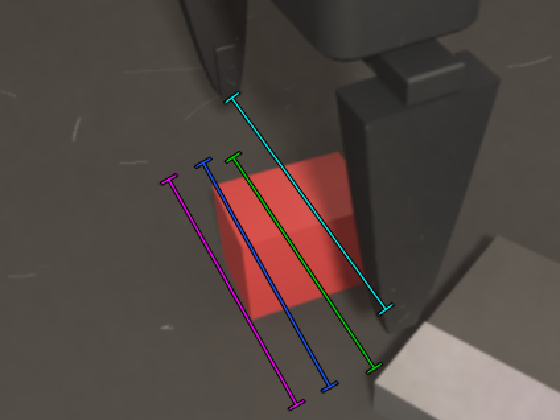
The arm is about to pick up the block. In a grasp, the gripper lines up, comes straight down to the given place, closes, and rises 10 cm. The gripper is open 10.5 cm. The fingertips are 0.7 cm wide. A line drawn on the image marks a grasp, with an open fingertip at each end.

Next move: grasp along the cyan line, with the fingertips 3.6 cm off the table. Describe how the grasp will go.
The fingers miss it, and close on air.
